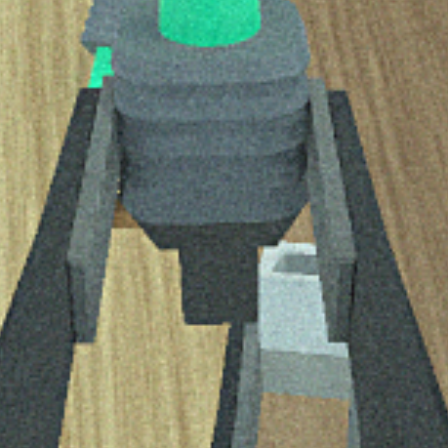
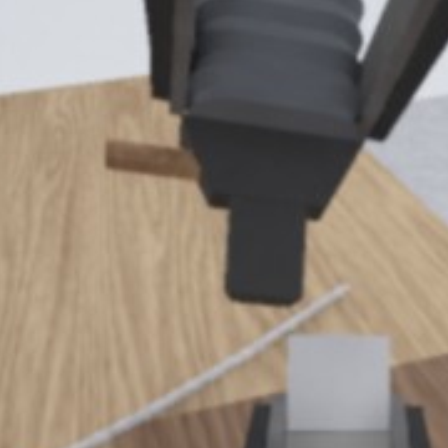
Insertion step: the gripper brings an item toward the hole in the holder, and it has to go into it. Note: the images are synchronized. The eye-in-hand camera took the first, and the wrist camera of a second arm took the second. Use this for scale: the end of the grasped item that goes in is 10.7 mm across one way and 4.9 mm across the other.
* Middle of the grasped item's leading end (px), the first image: (221, 313)
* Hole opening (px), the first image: (309, 261)
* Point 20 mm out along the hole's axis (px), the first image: (306, 150)
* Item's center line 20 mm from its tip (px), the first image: (216, 196)
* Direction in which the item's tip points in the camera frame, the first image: [0.00, 0.87, 0.50]
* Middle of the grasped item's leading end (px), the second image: (261, 300)
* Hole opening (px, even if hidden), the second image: (338, 342)
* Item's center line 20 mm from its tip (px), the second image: (269, 162)
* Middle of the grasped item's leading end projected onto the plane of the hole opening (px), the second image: (261, 313)
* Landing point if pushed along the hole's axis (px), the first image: (221, 323)
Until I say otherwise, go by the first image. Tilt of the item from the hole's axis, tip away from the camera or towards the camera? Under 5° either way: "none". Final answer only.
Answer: none
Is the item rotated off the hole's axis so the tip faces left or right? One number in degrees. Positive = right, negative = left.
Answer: -2
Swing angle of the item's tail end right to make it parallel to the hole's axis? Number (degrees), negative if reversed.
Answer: -2
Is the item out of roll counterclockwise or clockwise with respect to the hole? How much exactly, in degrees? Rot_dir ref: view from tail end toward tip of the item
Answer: 12° counterclockwise
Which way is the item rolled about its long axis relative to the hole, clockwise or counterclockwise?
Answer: Counterclockwise
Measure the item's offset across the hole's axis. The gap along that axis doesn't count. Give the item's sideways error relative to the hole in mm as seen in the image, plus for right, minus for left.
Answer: -13.3 mm
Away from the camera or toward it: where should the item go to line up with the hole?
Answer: Away from it
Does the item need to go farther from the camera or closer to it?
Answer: Farther from the camera, by 13.1 mm.
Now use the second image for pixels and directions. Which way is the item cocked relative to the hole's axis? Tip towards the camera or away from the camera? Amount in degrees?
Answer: 0°
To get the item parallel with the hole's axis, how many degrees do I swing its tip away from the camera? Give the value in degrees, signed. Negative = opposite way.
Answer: 0
